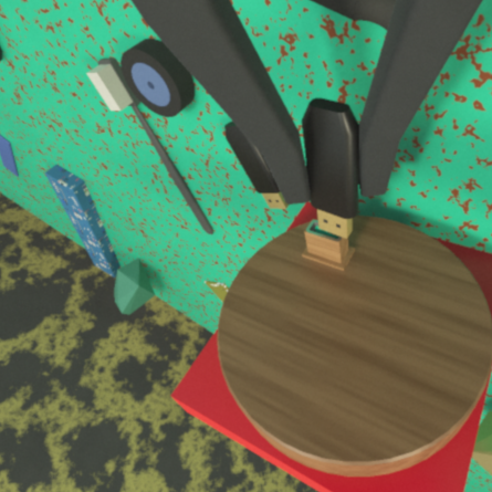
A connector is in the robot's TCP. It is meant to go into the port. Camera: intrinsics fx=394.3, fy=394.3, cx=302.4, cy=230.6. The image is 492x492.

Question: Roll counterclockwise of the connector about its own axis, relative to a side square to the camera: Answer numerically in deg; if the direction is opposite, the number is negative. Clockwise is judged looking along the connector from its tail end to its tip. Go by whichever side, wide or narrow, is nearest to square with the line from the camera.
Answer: -30
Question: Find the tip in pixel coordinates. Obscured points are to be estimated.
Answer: (335, 229)
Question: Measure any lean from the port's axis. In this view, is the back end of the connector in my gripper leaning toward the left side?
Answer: No
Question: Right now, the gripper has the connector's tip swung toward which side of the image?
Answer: Left
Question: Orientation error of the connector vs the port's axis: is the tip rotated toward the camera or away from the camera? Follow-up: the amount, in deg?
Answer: 0°
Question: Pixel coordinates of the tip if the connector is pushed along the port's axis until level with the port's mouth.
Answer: (335, 233)
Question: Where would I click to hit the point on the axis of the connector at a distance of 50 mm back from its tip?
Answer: (329, 113)
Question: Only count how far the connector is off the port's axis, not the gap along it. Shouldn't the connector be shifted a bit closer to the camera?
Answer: No
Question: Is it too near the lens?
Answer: Yes
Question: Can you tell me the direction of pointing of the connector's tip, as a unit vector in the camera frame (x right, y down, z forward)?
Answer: [0.09, 0.66, 0.75]
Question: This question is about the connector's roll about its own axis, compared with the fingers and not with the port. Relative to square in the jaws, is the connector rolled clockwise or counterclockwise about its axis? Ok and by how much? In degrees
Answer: Clockwise, 32°
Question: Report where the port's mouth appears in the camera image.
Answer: (325, 230)
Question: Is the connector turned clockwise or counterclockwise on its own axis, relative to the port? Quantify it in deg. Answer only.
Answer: Clockwise, 3°
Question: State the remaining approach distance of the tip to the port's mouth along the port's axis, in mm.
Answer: 2.2 mm
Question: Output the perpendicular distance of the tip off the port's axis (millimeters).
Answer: 4.2 mm
